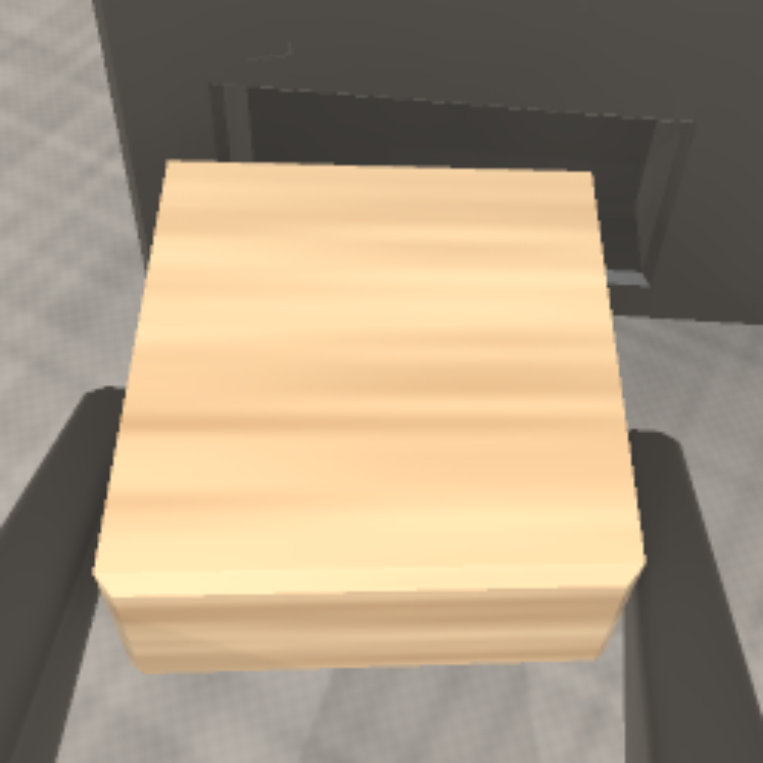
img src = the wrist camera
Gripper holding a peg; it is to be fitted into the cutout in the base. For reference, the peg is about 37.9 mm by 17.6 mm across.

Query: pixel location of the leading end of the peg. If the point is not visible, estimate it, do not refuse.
(383, 218)
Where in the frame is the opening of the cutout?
(449, 193)
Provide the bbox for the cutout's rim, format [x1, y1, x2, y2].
[220, 92, 684, 279]
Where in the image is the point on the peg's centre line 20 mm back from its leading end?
(379, 399)
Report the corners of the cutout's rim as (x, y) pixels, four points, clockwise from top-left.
(220, 92), (684, 129), (642, 279), (237, 252)
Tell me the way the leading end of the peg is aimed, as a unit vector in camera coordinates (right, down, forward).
[-0.07, -0.76, 0.64]
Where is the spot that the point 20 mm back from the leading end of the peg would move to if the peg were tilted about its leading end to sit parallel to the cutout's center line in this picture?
(363, 391)
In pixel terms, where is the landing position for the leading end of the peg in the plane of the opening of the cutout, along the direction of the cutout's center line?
(384, 205)
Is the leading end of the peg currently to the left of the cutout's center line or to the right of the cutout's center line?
Left
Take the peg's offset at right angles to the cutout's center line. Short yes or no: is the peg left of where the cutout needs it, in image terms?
Yes
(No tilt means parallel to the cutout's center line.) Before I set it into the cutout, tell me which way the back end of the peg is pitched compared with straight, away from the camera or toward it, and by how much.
Away from the camera by 3°
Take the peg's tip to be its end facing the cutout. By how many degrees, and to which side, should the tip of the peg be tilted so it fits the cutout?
4° to the right
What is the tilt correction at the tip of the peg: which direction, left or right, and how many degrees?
Right, 4°
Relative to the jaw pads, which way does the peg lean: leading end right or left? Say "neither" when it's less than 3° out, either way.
Left
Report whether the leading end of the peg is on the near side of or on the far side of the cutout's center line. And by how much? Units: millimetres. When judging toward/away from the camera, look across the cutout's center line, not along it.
Far side, 2.4 mm
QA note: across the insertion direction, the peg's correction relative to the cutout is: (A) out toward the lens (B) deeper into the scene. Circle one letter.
A
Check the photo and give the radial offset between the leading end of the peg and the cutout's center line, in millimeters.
6.6 mm
